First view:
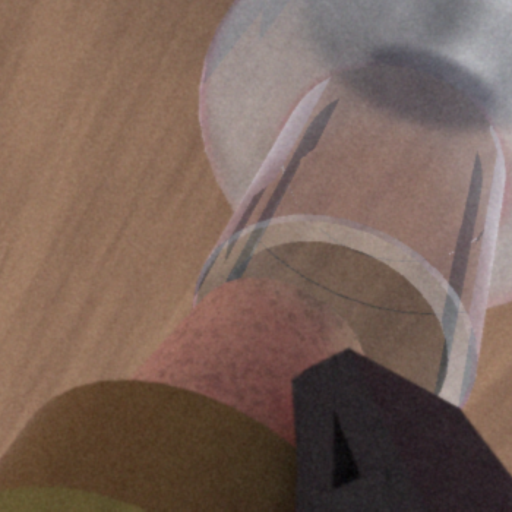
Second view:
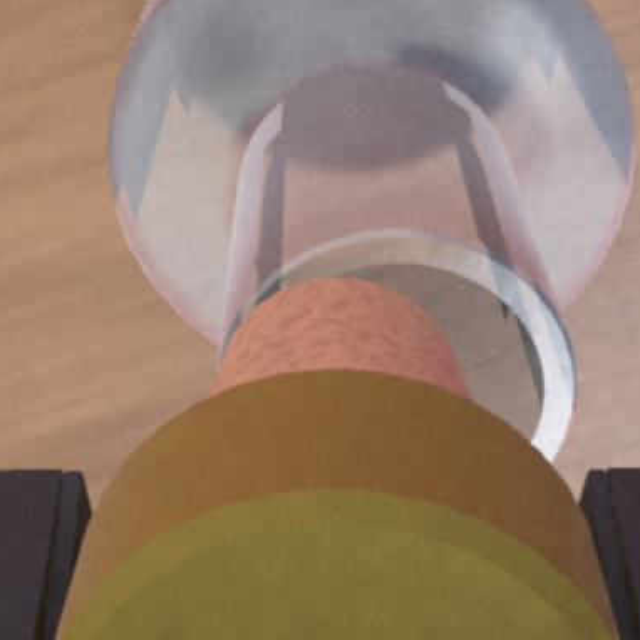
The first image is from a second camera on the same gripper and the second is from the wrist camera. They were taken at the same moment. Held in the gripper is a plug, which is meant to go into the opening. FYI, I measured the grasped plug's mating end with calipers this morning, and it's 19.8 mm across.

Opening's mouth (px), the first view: (327, 342)
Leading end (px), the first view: (275, 356)
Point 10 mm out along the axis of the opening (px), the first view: (299, 420)
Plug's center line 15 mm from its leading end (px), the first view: (215, 479)
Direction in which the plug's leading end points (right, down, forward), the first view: [0.37, -0.38, 0.84]
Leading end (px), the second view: (339, 386)
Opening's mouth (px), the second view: (396, 395)
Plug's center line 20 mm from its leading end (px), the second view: (338, 587)
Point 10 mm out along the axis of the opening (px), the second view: (407, 488)
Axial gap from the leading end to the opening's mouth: 1.6 mm
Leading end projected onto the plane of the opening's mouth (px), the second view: (338, 373)
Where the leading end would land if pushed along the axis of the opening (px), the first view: (280, 345)
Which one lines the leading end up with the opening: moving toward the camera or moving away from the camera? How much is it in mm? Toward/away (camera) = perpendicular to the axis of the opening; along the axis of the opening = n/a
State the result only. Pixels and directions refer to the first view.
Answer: Toward, 2.5 mm
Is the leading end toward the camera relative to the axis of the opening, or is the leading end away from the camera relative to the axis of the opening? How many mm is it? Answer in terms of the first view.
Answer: Away, 2.5 mm
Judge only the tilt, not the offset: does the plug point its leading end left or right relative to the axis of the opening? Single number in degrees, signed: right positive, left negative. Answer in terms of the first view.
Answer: 2
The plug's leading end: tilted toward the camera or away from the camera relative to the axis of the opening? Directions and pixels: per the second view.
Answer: Away
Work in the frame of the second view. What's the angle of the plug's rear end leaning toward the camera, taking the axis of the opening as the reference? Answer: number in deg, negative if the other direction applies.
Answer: 2
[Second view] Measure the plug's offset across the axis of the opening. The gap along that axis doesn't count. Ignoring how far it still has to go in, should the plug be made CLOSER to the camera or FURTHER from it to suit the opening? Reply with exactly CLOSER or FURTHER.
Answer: FURTHER
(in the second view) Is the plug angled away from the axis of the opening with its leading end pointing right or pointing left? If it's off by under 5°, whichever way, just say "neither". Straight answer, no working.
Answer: neither
